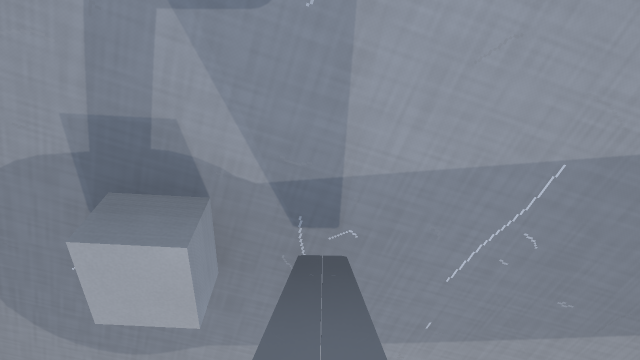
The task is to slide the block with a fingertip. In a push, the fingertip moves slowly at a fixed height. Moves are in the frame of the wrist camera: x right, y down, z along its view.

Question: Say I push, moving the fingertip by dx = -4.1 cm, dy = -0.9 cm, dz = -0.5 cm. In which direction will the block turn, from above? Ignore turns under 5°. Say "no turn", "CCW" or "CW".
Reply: CCW

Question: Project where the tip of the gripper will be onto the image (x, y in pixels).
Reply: [177, 234]

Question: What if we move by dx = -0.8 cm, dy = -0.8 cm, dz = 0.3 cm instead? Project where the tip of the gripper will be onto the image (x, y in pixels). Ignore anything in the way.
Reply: [294, 235]

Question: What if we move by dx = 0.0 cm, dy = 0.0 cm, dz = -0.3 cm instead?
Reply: [322, 266]

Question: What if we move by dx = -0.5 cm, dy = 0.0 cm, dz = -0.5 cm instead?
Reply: [305, 267]
